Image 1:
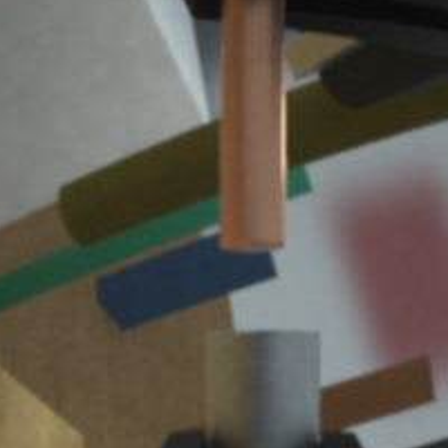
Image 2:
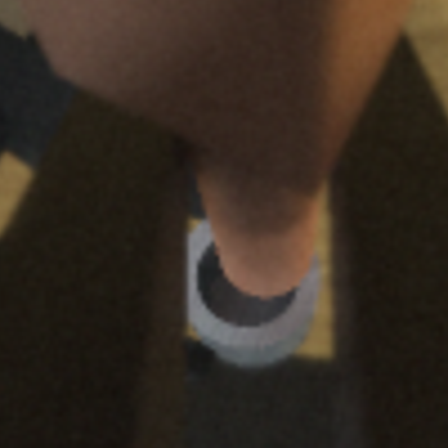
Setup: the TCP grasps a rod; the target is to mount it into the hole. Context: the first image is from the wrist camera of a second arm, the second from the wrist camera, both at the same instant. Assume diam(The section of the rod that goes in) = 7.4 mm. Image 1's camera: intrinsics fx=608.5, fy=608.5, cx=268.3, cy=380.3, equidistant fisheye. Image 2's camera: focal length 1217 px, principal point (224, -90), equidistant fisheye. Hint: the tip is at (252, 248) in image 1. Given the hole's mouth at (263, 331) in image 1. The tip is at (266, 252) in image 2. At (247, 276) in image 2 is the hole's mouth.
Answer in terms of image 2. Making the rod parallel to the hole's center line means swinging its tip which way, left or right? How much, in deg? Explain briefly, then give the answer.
Tip at (266, 252)
50 mm back along its center line: (250, 39)
If it were straight, that would be at (253, 41)
The difference has a component of 2.6 px left
At about 24.24 px/mm, that's 2.6 / 24.24 = 0.1 mm
Its rear end leans asin(0.1 / 50) = 0° that way
=> 0°

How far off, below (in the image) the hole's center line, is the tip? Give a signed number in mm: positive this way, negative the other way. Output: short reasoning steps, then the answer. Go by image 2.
Tip at (266, 252), hole at (247, 276)
Gap along the axis ≈ 9.5 mm
Pushed straight in, it lands at (267, 270)
Its miss has a component of 5.3 px up in the image
Scale that way ≈ 11.12 px/mm
Offset = 5.3 / 11.12 = 0.5 mm
=> -0.5

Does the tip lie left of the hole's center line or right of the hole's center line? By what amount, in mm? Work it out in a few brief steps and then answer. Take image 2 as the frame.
Tip at (266, 252), hole at (247, 276)
Gap along the axis ≈ 9.5 mm
Pushed straight in, it lands at (267, 270)
Its miss has a component of 19.7 px right
Scale that way ≈ 11.43 px/mm
Offset = 19.7 / 11.43 = 1.7 mm
=> Right, 1.7 mm
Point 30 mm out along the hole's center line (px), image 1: (263, 76)
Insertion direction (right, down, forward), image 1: [0.00, 0.99, 0.11]
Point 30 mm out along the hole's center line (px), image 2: (235, 205)
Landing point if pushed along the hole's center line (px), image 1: (252, 331)

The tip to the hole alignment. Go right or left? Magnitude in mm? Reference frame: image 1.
Right, 1.2 mm

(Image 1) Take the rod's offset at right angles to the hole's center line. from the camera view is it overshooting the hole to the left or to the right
to the left

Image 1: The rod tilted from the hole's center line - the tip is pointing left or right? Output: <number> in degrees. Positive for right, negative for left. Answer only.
0
